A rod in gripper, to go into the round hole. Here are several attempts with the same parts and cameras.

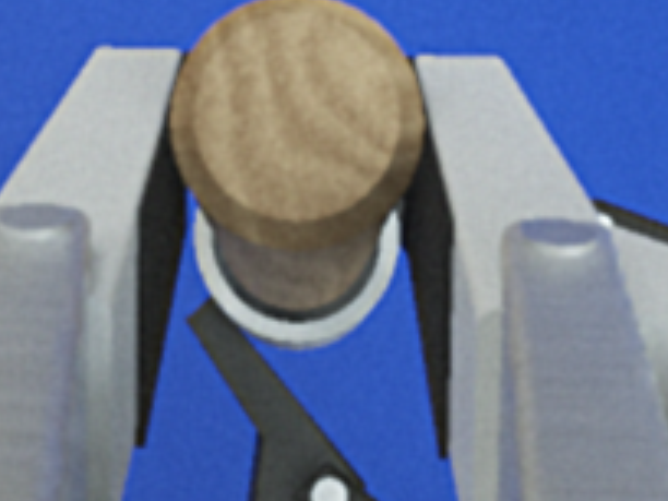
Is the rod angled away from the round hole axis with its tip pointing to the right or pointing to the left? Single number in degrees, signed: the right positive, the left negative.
0
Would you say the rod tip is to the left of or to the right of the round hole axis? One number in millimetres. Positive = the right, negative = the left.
0.0
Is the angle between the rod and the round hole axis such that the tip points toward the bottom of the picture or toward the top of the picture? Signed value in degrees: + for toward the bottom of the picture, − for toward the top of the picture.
0
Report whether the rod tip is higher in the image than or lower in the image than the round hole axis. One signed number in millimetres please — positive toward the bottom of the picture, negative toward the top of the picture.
0.0
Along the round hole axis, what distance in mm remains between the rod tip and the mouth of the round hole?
Hard to tell when looking along the axis: probably 0 to 9 mm. A look from the side would settle it.

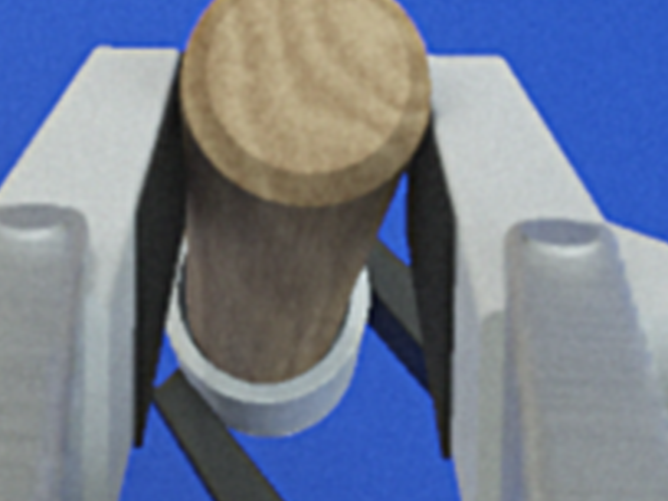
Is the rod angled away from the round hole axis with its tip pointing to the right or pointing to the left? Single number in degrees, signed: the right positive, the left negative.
-3
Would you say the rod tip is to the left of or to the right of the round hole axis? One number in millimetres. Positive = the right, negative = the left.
-0.1
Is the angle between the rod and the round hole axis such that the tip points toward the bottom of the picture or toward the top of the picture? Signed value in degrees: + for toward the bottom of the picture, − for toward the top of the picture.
0
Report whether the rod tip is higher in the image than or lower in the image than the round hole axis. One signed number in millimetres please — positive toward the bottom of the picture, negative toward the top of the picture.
2.1
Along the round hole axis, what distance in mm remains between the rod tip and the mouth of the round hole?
Hard to tell when looking along the axis: probably 0 to 8 mm. A look from the side would settle it.

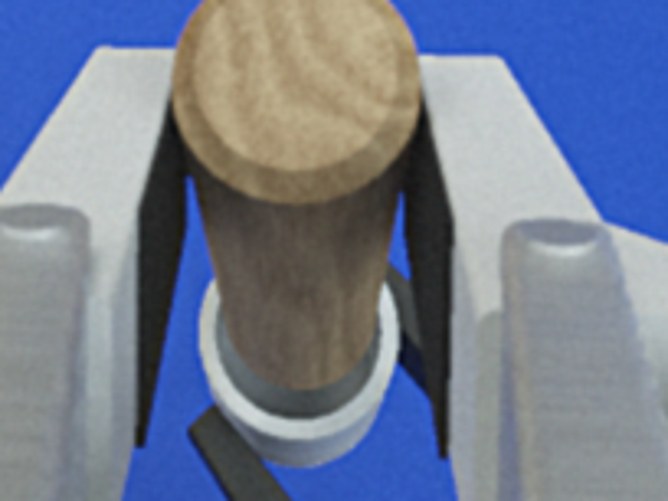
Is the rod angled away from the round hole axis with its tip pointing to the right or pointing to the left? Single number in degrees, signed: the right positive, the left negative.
1
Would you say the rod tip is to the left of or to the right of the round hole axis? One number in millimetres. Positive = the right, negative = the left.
0.2
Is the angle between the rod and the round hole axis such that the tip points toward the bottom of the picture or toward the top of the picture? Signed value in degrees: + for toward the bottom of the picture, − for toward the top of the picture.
0
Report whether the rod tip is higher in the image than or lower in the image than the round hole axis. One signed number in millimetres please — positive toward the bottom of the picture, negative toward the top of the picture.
-0.2
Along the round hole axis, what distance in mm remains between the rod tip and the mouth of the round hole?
Hard to tell when looking along the axis: probably 0 to 21 mm. A look from the side would settle it.

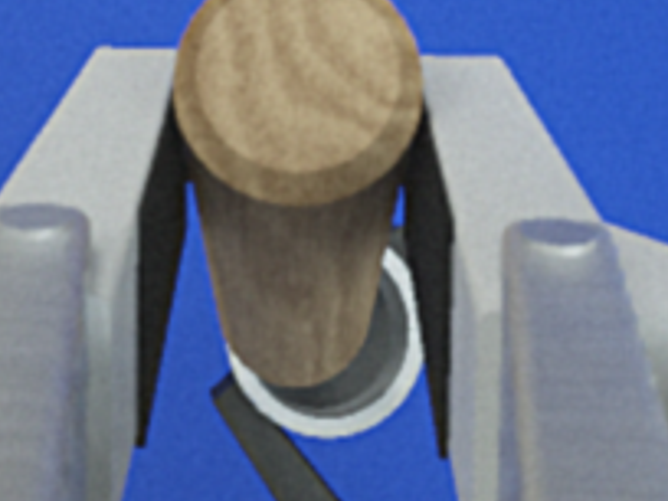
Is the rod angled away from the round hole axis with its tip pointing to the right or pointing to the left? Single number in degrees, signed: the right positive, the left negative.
1
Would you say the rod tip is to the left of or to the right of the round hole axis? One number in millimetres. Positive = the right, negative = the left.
-4.5
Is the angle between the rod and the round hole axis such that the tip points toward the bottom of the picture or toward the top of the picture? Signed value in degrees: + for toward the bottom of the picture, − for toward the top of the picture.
10
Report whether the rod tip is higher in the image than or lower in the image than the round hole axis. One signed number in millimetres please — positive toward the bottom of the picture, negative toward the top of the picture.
-2.3
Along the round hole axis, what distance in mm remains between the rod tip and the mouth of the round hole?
Hard to tell when looking along the axis: probably 0 to 19 mm. A look from the side would settle it.

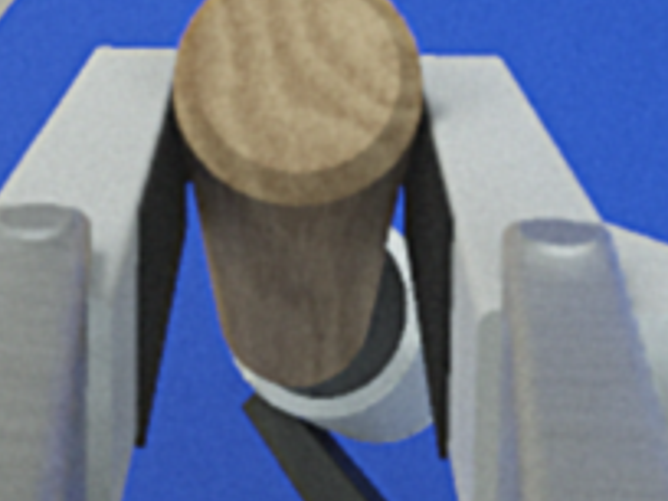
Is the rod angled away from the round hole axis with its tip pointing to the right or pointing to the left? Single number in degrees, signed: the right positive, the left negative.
-14
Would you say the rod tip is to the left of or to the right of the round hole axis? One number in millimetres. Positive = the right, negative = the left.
-3.0
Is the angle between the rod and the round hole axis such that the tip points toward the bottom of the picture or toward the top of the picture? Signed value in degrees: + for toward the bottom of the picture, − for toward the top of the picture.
1
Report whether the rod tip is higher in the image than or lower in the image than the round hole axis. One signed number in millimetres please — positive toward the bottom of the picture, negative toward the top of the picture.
0.8
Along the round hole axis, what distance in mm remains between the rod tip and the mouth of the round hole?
3.6 mm

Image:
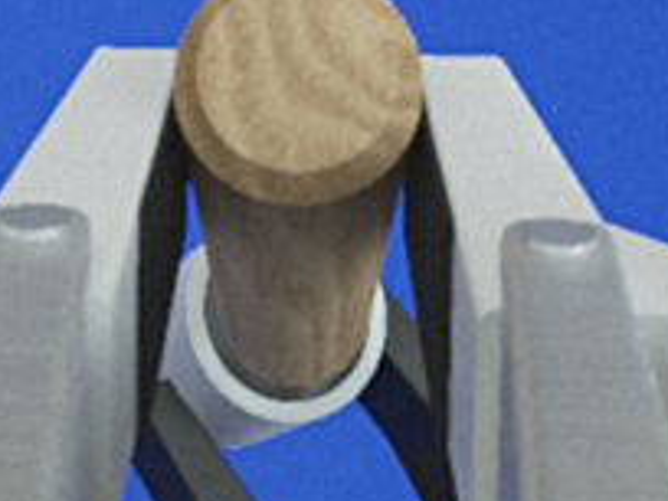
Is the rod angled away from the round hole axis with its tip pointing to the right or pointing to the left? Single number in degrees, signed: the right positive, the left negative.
16
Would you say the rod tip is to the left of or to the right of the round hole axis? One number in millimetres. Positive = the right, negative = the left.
0.0
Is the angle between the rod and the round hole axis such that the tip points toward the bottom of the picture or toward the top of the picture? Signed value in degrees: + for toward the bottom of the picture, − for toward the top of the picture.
1
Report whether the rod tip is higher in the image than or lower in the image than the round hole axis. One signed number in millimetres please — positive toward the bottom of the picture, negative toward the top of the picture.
0.3
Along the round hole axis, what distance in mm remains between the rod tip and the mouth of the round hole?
2.8 mm

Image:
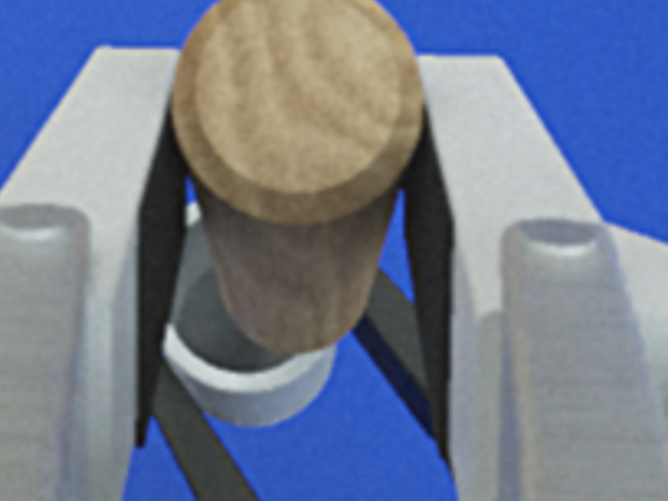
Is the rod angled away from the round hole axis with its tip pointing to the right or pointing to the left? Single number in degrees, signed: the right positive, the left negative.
0
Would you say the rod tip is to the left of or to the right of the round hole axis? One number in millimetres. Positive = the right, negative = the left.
6.8
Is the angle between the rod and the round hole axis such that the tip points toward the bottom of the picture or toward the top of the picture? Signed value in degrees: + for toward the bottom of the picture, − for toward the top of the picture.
-3
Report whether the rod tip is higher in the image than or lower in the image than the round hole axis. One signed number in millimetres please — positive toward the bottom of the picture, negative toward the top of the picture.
1.2
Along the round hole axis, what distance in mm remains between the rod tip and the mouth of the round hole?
Hard to tell when looking along the axis: probably 0 to 20 mm. A look from the side would settle it.
